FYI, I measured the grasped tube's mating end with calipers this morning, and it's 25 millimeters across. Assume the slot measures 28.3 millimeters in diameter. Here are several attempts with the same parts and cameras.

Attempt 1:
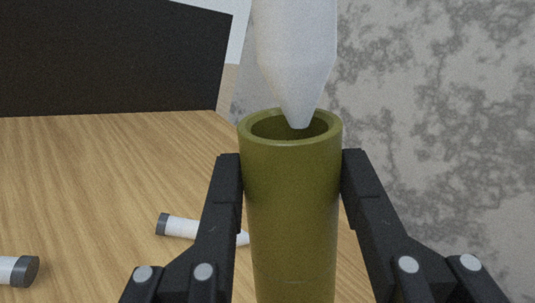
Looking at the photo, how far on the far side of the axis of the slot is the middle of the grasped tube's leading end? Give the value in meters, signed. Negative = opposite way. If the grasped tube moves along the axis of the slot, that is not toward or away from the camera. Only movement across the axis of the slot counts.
-0.0044

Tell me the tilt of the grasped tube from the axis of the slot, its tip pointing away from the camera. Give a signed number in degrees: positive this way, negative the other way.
-2

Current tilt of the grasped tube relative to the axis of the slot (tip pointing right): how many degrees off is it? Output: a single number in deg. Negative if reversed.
1

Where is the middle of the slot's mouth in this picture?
(289, 122)

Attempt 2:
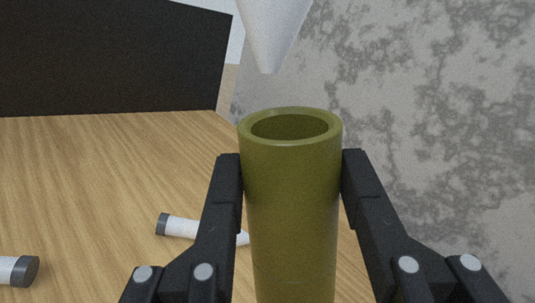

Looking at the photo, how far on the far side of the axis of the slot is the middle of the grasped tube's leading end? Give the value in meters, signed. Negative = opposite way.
0.0008

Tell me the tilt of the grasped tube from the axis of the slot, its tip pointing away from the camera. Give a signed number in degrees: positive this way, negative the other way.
-8

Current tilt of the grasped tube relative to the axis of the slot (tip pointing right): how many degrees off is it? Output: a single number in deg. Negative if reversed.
-6

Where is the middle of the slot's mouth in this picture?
(289, 122)

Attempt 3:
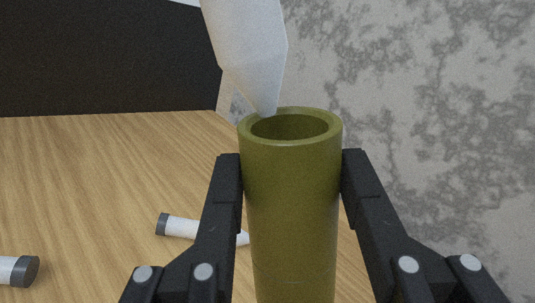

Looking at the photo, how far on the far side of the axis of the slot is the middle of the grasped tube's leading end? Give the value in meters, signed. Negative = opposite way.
0.0062

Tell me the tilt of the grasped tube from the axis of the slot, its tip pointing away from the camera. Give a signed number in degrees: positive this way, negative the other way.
2

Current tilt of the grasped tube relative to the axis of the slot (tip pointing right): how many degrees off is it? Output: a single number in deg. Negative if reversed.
10

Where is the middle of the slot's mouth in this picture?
(289, 122)

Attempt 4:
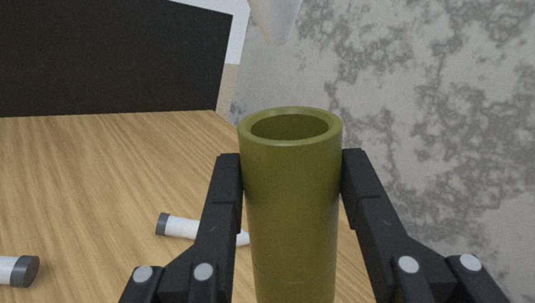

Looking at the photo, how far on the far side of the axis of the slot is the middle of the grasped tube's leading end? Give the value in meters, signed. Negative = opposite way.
0.0011

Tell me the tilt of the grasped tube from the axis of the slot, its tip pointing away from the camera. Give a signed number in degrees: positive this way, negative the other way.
0

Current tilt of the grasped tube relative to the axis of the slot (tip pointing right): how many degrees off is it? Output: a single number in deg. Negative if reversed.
0

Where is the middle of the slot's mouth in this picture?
(289, 122)
